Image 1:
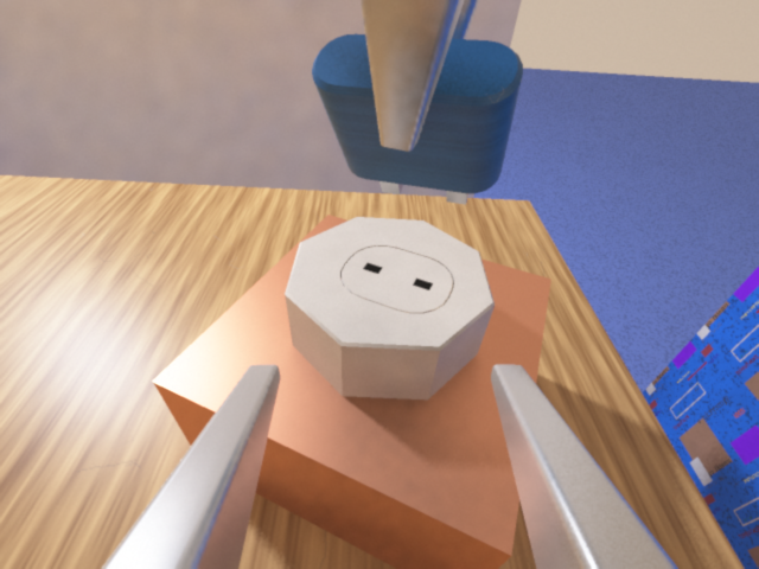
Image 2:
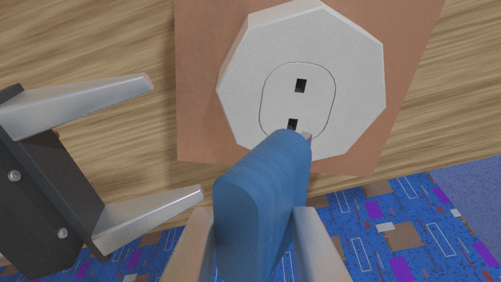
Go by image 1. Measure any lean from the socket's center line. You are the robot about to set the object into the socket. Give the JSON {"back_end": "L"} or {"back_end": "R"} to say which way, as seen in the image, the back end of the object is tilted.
{"back_end": "L"}
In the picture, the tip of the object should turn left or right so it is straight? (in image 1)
left
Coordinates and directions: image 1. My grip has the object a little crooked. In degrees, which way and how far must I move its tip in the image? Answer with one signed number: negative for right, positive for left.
8°
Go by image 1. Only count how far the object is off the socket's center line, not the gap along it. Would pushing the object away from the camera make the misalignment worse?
No
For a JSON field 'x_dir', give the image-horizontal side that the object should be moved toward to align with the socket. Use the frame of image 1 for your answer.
left
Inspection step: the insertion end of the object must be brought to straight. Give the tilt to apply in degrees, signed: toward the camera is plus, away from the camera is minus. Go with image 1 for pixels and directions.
31°
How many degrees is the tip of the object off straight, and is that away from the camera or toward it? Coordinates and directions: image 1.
31°, away from the camera
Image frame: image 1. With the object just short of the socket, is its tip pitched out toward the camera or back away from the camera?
Back away from the camera
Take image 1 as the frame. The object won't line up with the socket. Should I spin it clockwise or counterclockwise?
Spin it 6° clockwise.
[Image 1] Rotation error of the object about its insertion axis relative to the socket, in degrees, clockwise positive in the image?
-6
